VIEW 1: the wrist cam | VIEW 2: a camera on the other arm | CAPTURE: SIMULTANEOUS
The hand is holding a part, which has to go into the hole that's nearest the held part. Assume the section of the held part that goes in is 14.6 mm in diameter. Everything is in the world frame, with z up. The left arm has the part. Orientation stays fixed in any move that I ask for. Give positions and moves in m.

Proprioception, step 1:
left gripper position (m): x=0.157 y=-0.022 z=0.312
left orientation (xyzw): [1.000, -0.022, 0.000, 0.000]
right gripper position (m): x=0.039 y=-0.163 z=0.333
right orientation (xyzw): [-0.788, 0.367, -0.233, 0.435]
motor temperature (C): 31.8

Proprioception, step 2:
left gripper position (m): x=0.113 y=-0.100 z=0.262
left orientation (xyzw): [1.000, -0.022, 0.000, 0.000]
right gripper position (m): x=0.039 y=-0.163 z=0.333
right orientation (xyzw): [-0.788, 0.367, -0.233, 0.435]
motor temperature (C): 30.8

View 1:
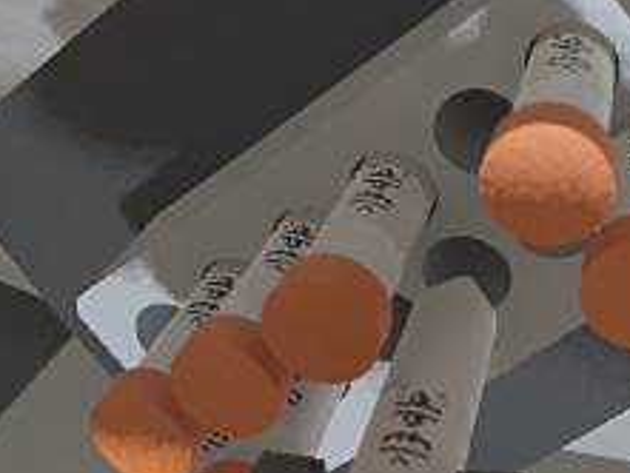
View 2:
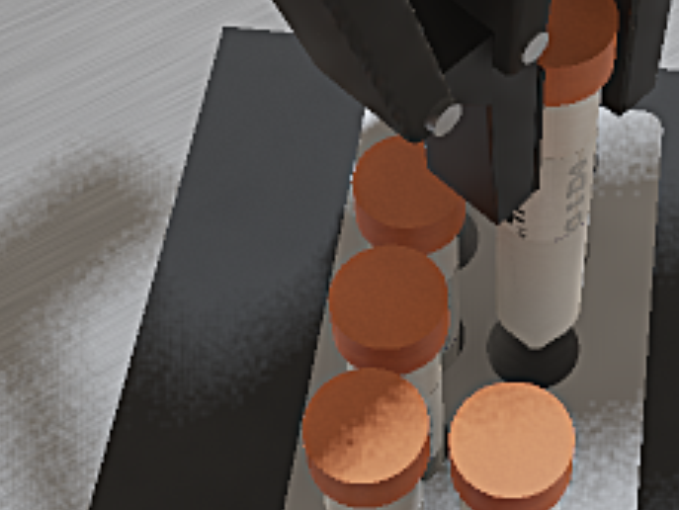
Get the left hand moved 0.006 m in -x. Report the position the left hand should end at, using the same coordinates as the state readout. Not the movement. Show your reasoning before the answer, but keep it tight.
Now at x=0.113 y=-0.100 z=0.262
Move by x=-0.006 y=0.000 z=0.000
x: 0.113 - 0.006 = 0.107
y: -0.100 + 0.000 = -0.100
z: 0.262 + 0.000 = 0.262
=> x=0.107 y=-0.100 z=0.262
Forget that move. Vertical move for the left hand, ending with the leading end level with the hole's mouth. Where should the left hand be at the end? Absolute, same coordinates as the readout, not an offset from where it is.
x=0.113 y=-0.100 z=0.259
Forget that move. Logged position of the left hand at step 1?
x=0.157 y=-0.022 z=0.312
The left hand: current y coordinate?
-0.100 m
